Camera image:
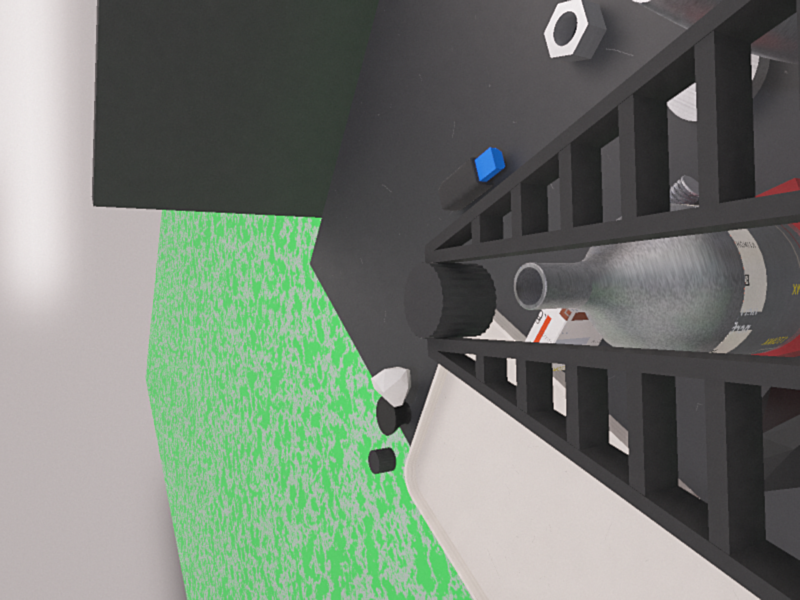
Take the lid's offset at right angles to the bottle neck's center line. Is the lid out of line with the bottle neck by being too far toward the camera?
No

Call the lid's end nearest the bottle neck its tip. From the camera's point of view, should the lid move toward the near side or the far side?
Toward the near side.

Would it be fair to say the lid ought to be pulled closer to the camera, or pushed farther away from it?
pulled

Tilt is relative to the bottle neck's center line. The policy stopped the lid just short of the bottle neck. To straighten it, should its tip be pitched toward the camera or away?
Its tip should be pitched away from the camera.

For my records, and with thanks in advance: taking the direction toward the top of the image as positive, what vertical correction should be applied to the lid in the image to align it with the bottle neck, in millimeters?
+3.3 mm

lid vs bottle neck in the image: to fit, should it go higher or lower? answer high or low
high
